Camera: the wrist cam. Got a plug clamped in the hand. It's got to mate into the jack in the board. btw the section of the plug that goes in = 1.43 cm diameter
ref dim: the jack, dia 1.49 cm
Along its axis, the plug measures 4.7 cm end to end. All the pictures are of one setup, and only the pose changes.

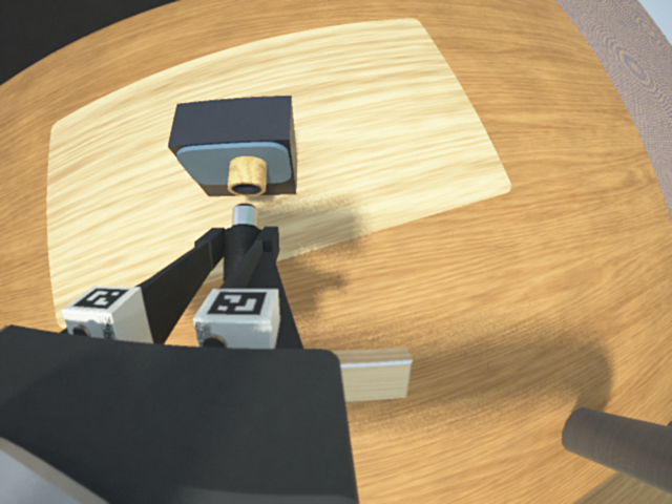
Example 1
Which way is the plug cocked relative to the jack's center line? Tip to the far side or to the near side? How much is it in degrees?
0.0°

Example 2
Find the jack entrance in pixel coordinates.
[246, 189]

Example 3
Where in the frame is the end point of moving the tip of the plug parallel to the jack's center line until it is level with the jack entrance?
[246, 189]

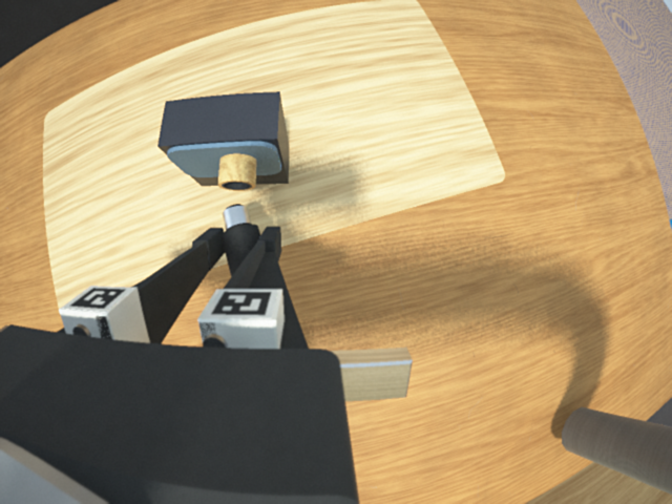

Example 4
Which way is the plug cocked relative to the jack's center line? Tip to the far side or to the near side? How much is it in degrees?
9.5° to the far side

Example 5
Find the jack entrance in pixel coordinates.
[236, 185]

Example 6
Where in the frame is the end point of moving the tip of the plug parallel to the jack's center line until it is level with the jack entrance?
[235, 184]

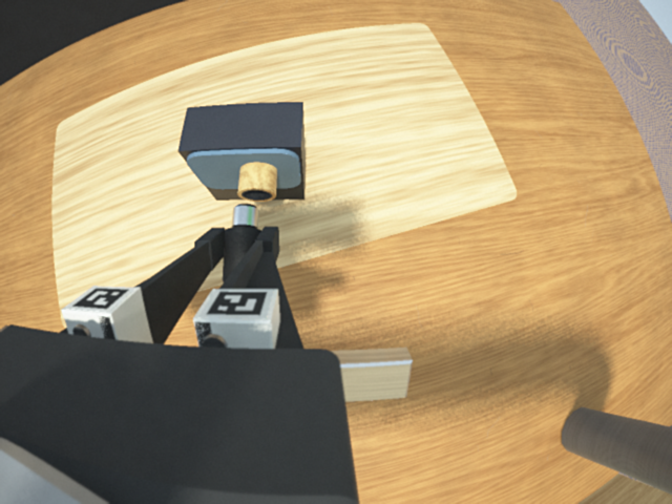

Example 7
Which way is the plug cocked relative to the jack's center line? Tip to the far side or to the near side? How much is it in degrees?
2.1° to the near side

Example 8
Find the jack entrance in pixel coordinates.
[256, 195]

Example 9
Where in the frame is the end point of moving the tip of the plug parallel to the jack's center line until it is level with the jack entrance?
[247, 193]

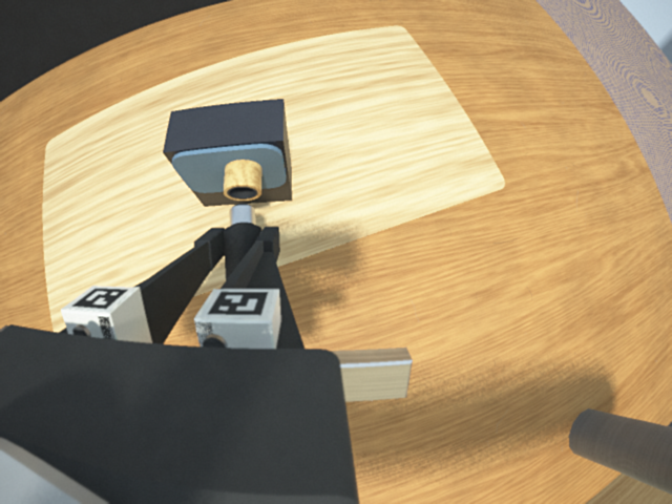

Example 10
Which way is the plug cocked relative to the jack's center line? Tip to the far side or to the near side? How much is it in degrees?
3.0° to the far side

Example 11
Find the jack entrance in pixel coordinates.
[242, 193]

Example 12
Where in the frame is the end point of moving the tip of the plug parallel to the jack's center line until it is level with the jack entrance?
[242, 194]

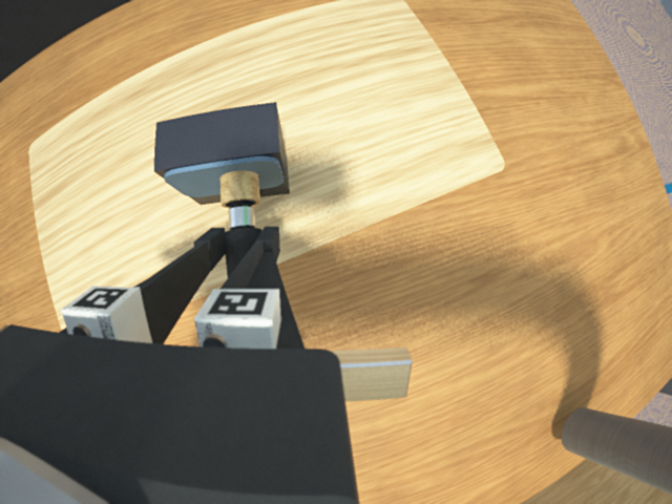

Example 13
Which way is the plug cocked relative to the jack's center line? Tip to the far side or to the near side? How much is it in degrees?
0.1° to the far side

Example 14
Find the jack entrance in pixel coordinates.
[240, 203]

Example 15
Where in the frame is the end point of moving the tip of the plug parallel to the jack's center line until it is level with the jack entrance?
[240, 203]

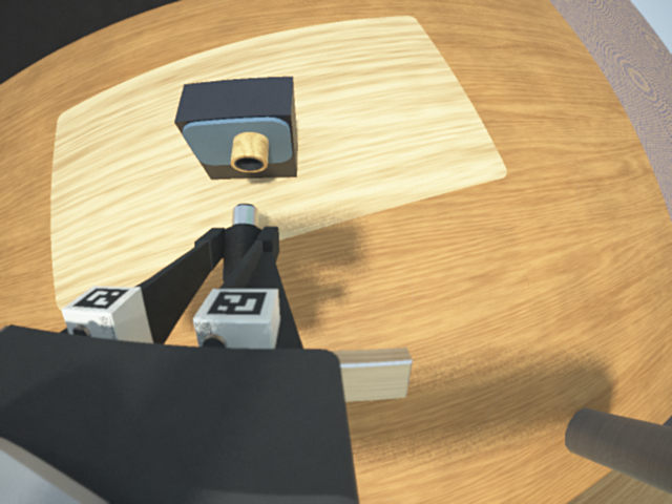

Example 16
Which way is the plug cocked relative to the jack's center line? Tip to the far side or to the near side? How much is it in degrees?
0.0°

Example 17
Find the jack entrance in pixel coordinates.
[248, 164]

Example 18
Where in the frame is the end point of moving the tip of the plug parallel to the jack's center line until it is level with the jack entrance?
[248, 164]

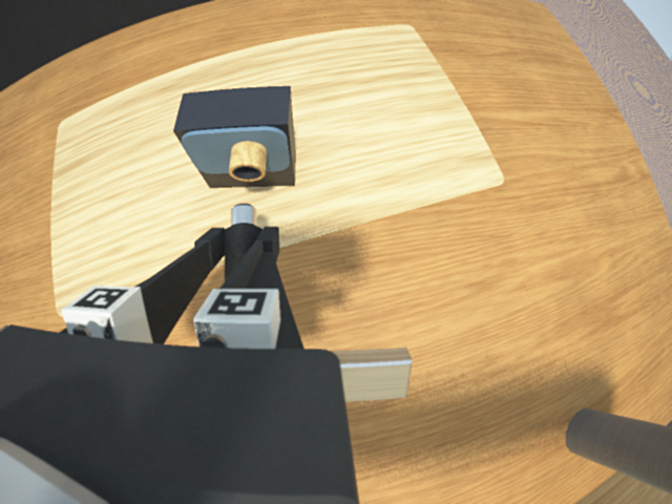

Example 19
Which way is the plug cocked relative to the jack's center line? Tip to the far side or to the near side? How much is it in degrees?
1.1° to the far side

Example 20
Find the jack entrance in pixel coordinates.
[246, 173]

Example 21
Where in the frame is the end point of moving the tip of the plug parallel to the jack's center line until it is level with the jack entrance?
[246, 170]

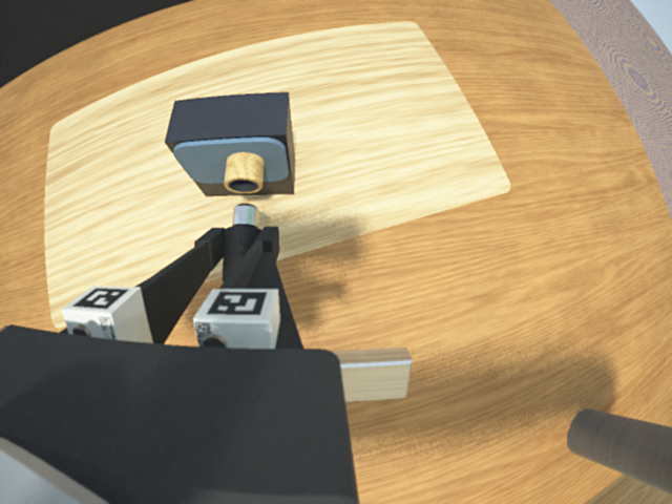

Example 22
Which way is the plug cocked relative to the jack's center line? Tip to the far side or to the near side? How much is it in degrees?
1.3° to the near side

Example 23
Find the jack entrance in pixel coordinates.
[243, 185]

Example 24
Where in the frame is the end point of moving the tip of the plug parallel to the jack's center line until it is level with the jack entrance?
[247, 187]
